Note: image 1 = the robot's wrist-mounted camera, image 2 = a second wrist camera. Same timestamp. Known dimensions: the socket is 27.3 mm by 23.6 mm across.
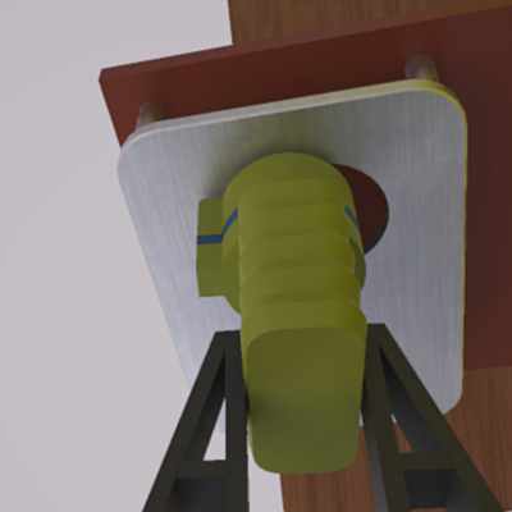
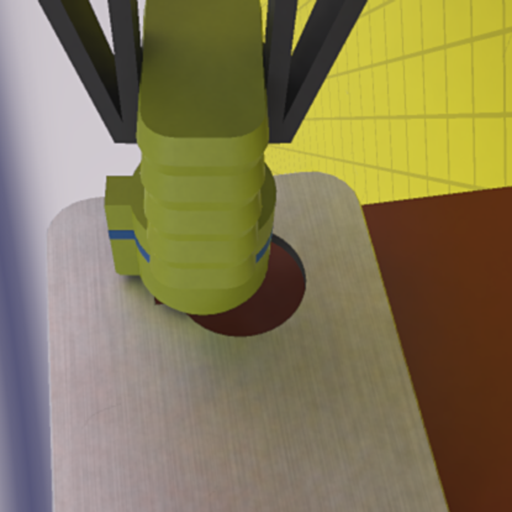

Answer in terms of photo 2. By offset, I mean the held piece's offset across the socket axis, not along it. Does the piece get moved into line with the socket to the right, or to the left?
right
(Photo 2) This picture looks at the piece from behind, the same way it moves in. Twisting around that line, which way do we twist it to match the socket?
Counterclockwise.
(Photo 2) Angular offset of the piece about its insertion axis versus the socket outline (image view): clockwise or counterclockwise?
clockwise
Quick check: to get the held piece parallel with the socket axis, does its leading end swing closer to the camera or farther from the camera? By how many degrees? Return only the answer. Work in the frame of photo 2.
0 deg
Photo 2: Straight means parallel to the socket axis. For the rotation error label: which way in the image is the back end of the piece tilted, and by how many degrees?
Right, 2°
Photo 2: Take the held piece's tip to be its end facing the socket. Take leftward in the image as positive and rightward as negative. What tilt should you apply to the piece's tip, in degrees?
-2°
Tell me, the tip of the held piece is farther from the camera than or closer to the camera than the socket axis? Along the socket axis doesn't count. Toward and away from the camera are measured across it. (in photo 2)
farther
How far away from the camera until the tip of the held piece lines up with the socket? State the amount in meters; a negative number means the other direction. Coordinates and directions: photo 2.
-0.0036
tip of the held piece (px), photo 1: (286, 206)
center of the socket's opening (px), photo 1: (322, 219)
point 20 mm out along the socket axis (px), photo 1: (328, 293)
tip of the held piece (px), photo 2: (202, 261)
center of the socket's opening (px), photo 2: (239, 279)
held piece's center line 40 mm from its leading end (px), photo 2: (202, 90)
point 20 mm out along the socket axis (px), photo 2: (240, 208)
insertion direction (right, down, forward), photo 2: [0.04, 0.49, 0.87]
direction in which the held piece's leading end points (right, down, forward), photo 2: [0.00, 0.50, 0.87]
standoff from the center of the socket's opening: 0.0006 m
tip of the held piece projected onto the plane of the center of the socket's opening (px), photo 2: (202, 263)
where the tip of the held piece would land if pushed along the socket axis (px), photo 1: (286, 204)
